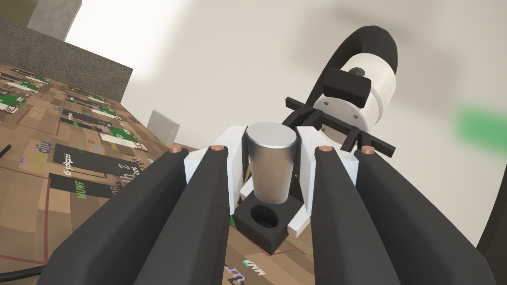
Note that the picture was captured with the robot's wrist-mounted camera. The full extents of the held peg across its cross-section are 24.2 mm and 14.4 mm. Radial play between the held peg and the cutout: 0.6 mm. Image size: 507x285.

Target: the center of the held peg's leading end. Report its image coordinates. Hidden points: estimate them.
(270, 194)

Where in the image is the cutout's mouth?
(264, 215)

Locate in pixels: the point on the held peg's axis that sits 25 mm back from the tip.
(271, 180)

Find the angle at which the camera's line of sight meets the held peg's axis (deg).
22

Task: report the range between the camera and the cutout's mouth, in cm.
19.5 cm

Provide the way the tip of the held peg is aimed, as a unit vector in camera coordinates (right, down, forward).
[0.06, 0.56, 0.83]

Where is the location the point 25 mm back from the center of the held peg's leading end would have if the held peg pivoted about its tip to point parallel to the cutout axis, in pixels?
(270, 175)

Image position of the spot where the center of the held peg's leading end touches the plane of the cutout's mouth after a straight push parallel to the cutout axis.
(271, 209)

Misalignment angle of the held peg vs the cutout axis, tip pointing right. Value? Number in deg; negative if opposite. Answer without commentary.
-1

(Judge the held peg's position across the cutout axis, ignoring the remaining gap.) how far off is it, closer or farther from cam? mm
farther, 5 mm

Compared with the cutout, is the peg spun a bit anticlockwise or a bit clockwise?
anticlockwise

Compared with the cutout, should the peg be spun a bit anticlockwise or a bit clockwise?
clockwise

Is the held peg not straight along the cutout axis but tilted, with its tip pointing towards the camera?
no

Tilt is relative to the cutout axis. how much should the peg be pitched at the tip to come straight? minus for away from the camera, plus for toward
+8°

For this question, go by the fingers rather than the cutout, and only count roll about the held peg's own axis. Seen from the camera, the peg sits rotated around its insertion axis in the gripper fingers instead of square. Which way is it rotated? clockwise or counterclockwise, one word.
clockwise
